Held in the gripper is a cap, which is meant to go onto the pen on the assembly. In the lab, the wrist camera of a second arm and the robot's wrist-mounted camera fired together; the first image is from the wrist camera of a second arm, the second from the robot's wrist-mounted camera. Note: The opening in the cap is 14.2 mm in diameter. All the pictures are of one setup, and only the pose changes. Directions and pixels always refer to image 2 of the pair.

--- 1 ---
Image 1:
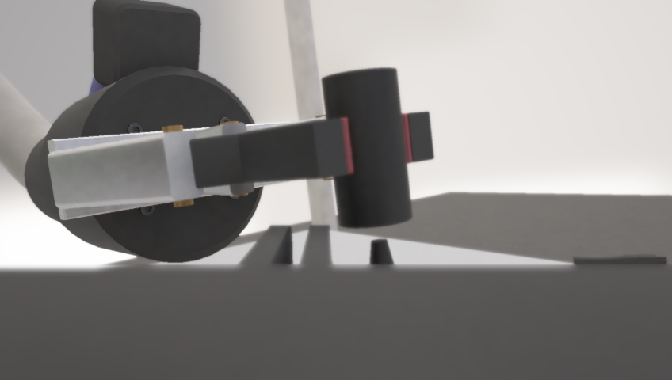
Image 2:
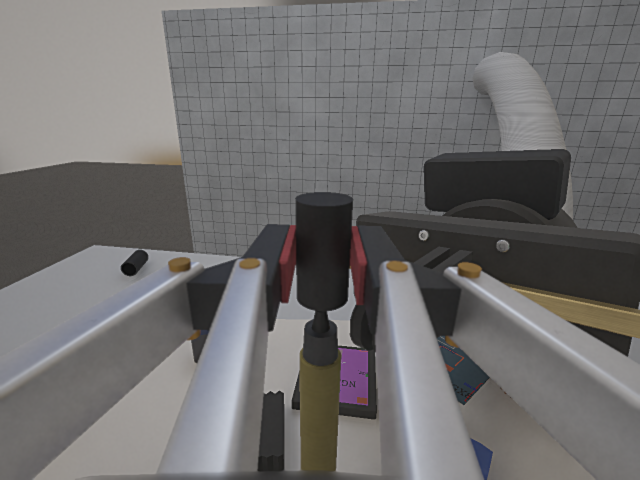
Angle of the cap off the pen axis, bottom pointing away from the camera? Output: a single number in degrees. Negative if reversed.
0
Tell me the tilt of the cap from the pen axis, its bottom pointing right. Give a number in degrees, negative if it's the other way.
0
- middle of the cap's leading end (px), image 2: (322, 297)
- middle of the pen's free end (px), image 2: (321, 309)
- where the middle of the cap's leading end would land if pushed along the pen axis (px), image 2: (322, 309)

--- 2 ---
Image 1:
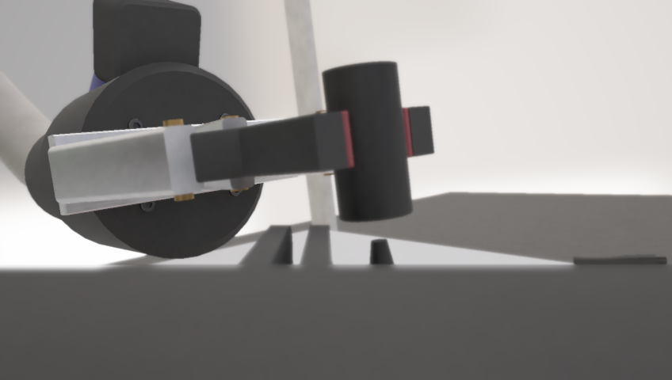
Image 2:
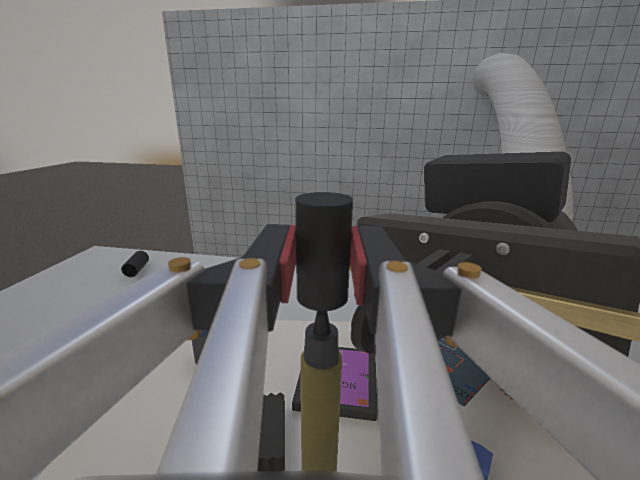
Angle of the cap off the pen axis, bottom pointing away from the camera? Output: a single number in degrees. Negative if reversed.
0
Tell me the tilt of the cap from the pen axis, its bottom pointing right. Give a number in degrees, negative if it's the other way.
0
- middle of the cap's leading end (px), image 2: (322, 297)
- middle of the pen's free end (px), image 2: (322, 312)
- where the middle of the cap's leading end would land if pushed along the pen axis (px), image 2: (322, 312)

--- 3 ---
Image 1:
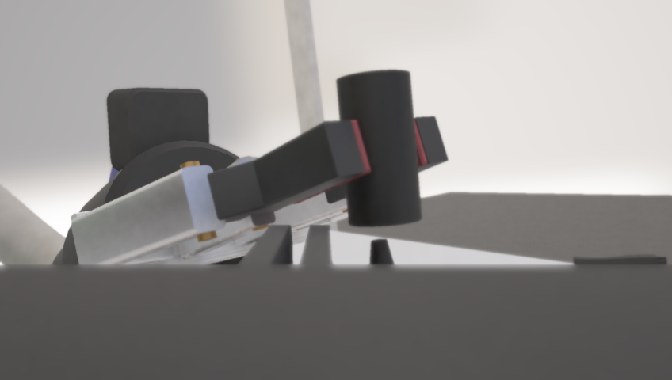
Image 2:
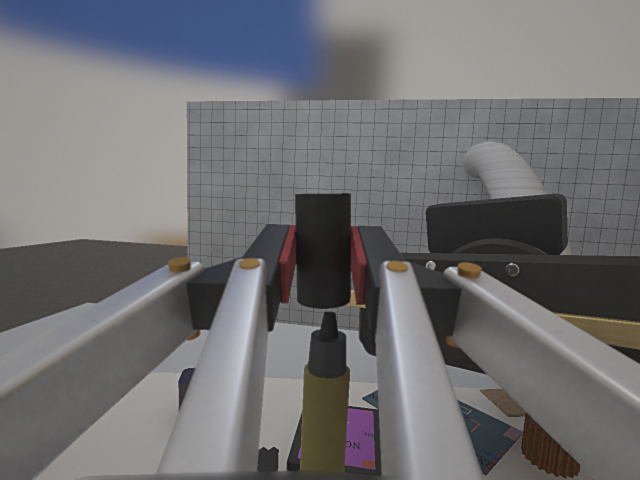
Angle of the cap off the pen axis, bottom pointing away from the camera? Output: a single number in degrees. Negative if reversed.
1
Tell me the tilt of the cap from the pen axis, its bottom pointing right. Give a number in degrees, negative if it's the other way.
3
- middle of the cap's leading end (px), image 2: (323, 300)
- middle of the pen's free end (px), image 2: (329, 313)
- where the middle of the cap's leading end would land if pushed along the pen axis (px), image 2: (323, 312)

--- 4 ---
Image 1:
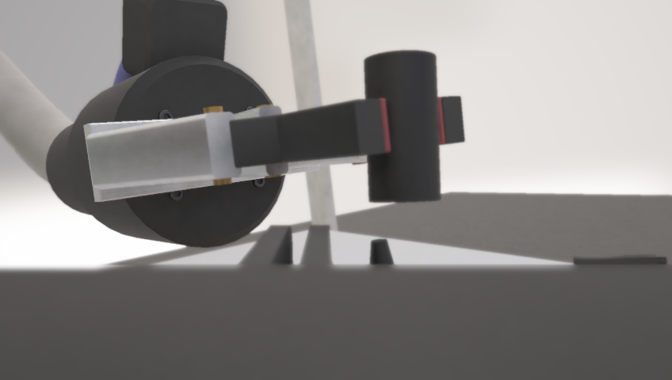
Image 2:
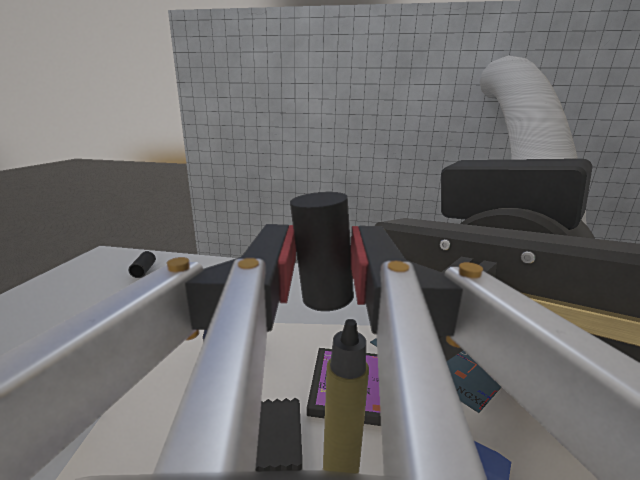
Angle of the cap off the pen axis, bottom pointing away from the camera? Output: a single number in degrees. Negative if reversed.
1
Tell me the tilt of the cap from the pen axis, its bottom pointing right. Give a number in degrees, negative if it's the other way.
7
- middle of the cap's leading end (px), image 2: (328, 297)
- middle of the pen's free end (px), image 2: (350, 322)
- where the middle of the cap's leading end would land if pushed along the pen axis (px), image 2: (327, 317)
